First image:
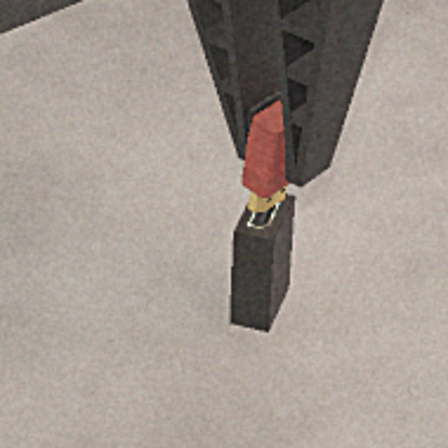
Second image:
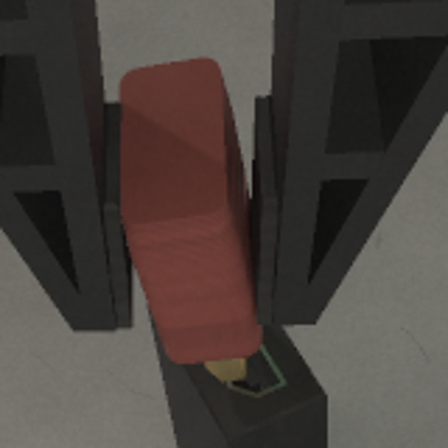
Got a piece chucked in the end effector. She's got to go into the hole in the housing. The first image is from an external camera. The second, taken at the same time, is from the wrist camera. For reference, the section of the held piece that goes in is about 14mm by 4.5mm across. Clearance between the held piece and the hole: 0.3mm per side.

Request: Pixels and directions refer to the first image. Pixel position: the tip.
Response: (268, 202)
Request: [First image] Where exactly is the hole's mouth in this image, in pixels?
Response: (264, 212)
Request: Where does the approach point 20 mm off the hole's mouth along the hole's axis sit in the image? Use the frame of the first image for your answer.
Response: (267, 159)
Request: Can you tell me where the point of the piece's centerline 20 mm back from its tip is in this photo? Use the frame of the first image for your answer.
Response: (277, 150)
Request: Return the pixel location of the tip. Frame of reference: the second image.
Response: (223, 330)
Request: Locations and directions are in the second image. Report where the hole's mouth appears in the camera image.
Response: (233, 346)
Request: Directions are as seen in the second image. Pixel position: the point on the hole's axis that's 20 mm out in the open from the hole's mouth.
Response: (221, 239)
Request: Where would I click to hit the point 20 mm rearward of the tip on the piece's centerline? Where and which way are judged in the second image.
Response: (195, 226)
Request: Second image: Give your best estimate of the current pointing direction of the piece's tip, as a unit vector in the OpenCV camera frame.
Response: [0.21, 0.42, 0.88]
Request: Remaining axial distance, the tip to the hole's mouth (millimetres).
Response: 4.1 mm
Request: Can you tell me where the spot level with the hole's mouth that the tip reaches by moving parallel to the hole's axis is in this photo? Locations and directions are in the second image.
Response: (226, 349)
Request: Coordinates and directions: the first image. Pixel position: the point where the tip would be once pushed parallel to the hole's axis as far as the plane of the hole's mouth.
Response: (268, 213)
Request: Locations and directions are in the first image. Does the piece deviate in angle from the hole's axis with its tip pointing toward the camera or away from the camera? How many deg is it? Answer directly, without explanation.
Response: 1 degree away
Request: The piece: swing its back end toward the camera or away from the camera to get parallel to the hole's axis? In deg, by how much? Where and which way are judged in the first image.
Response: 1 degree away
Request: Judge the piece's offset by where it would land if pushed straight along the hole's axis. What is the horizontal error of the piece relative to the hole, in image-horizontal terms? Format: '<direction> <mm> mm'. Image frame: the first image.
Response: right 1.0 mm
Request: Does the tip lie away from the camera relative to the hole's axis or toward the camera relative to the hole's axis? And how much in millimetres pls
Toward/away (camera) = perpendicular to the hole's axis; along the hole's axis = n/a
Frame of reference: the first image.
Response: 0.3 mm toward
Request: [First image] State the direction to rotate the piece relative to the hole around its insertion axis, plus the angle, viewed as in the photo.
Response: counterclockwise, 24°
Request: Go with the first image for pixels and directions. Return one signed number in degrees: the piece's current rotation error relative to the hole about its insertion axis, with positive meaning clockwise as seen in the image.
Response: 24
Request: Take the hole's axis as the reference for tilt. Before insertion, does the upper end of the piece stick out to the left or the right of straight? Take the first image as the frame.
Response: right
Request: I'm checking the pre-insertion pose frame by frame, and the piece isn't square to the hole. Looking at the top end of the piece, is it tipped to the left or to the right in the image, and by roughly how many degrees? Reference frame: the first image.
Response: To the right, about 5°
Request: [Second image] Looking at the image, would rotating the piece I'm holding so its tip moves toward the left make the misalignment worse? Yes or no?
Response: No
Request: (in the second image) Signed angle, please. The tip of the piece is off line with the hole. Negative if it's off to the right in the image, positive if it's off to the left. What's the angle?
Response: -5°
